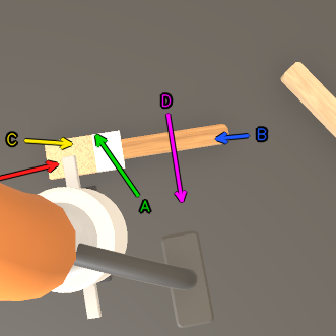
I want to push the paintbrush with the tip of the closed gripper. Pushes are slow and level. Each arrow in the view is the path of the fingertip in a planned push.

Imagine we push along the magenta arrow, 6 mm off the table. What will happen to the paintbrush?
It slides, and turns clockwise by about 45° (seen from above).
